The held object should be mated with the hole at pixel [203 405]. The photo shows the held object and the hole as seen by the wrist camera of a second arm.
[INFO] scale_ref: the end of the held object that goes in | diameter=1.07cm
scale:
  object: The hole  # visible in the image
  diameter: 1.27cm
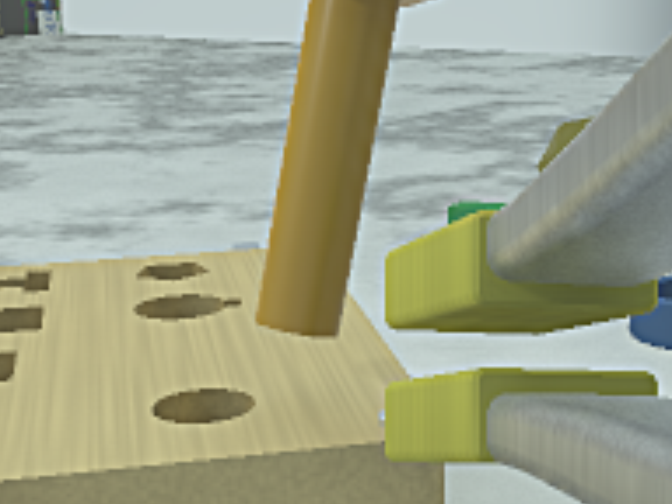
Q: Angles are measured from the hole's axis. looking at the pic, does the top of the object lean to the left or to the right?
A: right
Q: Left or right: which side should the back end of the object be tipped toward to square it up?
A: Left
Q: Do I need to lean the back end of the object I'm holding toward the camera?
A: Yes.
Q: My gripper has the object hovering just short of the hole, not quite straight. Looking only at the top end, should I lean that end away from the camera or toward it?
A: Toward the camera.
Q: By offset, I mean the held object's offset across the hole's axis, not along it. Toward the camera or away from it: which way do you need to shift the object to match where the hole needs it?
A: Toward
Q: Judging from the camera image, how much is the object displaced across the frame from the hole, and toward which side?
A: 12 mm toward the right
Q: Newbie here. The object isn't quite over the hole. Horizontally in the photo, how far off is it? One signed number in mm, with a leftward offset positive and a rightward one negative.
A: -12 mm
